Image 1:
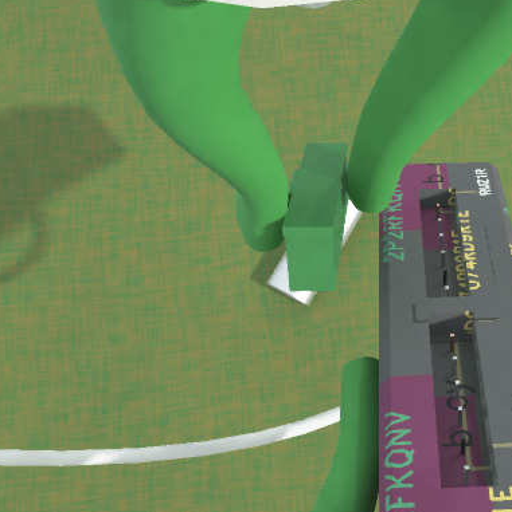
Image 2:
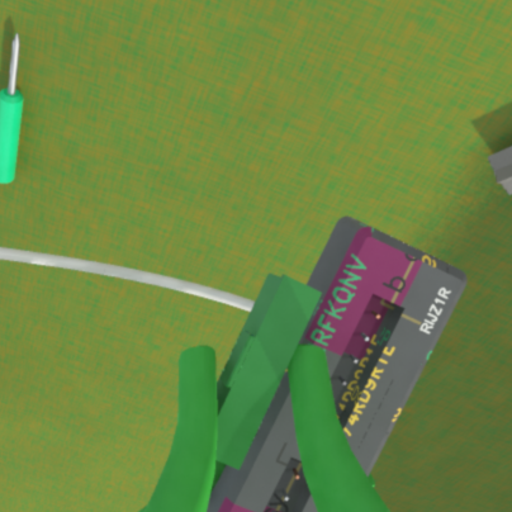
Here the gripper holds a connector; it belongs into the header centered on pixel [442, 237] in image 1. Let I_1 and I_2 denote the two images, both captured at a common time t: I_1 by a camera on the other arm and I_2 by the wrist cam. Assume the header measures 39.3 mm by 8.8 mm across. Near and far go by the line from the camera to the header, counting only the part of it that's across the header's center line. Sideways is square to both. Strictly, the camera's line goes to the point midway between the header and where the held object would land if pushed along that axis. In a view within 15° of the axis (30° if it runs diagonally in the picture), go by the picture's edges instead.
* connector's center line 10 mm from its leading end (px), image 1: (319, 198)
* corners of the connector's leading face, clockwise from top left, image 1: (311, 201), (348, 201), (335, 292), (289, 292)

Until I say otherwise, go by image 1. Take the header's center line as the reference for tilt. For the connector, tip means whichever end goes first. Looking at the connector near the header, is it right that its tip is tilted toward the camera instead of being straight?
Yes
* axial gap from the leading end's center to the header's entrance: 3.9 mm
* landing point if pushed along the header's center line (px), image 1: (323, 256)

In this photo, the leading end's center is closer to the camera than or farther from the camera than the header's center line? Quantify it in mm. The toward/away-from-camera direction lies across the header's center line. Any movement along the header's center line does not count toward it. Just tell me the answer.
4.8 mm closer
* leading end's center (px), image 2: (248, 358)

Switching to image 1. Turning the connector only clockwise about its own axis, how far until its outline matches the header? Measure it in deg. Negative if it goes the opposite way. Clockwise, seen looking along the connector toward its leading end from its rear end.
-1
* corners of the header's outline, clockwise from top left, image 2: (372, 293), (405, 308), (331, 453), (299, 440)
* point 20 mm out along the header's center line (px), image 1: (443, 159)
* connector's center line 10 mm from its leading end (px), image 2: (257, 367)

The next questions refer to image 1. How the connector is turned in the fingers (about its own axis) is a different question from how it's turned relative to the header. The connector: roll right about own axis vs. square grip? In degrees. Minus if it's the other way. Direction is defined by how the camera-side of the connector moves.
-26
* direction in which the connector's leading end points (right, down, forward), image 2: [-0.18, -0.01, 0.98]
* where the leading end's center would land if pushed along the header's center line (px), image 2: (246, 352)

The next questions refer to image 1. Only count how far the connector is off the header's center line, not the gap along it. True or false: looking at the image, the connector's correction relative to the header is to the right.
True

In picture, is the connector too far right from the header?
No
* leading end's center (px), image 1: (322, 241)
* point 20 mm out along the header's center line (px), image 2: (377, 407)
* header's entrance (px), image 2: (351, 374)
